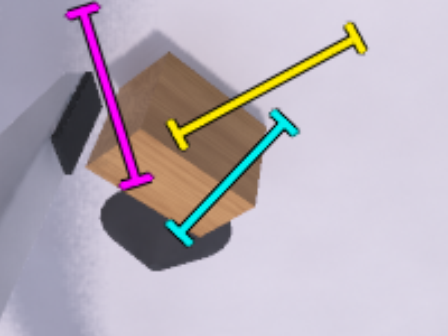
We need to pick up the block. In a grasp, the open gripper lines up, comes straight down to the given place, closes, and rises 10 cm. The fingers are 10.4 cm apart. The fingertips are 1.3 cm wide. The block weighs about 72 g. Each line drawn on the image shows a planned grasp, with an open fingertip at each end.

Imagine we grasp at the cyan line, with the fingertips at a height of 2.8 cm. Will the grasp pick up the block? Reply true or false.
true
